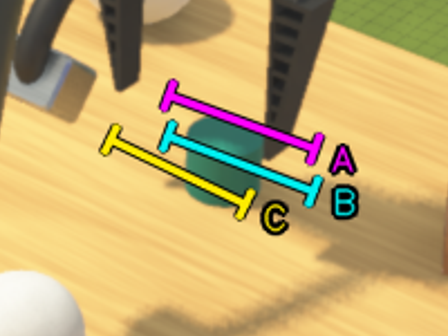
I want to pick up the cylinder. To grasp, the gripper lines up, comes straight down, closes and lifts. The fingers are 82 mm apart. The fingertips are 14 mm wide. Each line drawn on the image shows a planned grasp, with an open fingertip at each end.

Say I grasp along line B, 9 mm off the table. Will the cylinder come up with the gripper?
Yes
